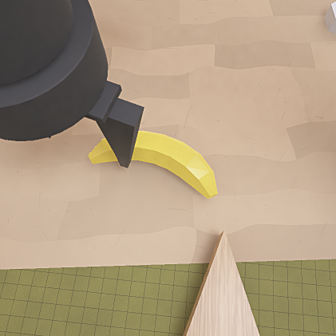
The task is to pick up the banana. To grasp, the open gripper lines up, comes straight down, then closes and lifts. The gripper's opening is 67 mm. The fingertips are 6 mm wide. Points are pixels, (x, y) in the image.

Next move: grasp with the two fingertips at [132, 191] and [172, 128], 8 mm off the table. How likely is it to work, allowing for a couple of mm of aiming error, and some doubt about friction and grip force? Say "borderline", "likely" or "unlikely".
likely
